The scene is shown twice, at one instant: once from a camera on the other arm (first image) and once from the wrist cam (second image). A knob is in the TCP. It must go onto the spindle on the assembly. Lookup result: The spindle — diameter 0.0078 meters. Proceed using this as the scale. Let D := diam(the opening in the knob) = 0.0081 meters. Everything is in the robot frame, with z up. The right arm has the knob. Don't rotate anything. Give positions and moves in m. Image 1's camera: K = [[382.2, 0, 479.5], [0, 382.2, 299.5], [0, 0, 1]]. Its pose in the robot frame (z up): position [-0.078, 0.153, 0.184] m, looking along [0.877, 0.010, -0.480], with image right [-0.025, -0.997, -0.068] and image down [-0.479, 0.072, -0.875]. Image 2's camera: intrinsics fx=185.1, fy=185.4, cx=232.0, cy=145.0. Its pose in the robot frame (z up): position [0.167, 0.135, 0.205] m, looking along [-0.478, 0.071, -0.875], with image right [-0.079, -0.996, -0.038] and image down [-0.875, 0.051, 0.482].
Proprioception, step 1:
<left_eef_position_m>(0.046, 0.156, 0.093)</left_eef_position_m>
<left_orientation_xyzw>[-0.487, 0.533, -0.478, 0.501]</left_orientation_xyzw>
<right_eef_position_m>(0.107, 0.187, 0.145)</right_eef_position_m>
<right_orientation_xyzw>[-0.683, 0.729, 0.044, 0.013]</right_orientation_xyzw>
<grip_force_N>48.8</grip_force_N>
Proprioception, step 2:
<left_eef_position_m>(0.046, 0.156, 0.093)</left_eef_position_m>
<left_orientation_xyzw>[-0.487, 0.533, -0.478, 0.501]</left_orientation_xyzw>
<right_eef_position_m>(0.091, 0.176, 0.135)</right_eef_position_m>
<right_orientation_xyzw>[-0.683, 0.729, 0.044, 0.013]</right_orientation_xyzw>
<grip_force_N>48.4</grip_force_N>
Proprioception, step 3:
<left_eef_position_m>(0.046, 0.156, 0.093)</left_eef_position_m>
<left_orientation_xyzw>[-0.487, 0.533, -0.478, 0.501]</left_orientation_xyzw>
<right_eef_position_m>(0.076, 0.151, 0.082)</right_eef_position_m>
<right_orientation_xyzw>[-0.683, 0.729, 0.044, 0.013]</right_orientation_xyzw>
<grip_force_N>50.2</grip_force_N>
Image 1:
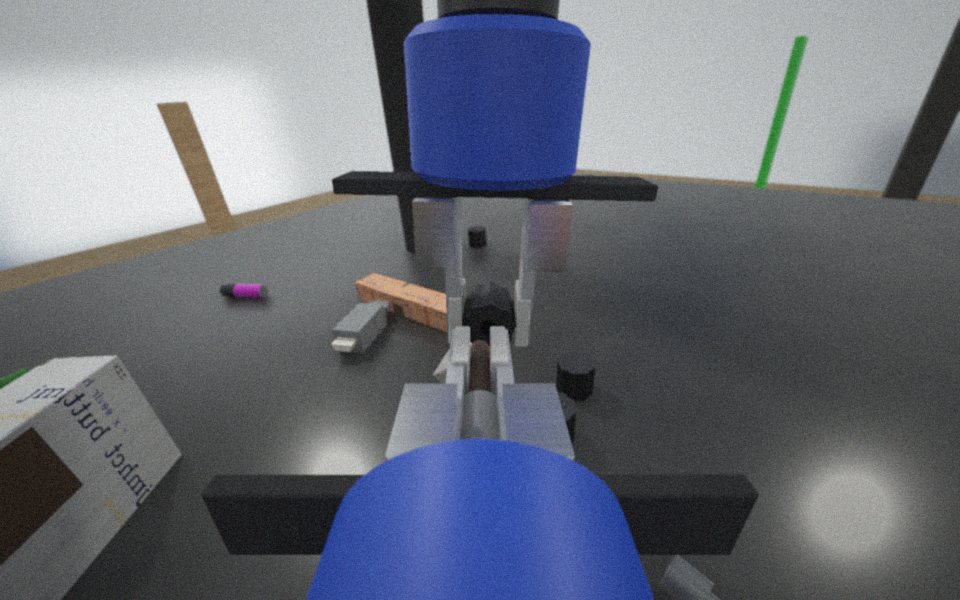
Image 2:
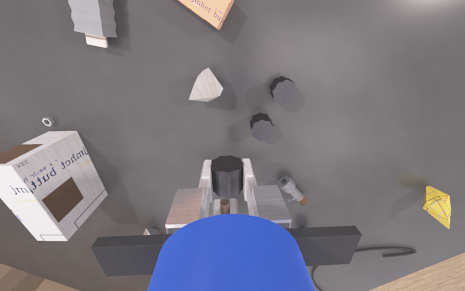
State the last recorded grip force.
50.2 N

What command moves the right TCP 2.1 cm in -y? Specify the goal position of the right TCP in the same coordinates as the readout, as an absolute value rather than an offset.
(0.076, 0.130, 0.082)

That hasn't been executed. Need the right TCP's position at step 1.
(0.107, 0.187, 0.145)

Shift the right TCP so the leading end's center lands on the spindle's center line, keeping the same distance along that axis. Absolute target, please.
(0.076, 0.155, 0.082)
